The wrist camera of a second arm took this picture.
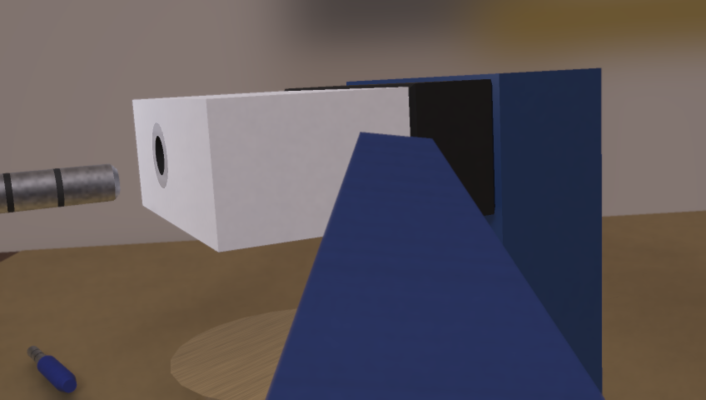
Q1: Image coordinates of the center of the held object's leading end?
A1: (117, 181)
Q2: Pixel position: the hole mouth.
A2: (159, 155)
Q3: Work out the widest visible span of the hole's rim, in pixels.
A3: 40 px
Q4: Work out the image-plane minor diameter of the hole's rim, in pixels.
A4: 8 px
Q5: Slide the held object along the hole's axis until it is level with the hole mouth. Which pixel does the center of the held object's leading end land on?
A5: (162, 176)
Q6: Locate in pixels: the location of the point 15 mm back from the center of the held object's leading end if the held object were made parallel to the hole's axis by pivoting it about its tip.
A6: (22, 191)
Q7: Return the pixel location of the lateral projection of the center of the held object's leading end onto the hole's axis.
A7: (114, 159)
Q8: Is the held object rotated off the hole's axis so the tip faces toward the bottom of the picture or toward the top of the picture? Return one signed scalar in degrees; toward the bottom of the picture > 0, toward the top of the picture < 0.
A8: 0.0
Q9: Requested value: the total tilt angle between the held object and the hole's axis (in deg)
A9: 0.0°
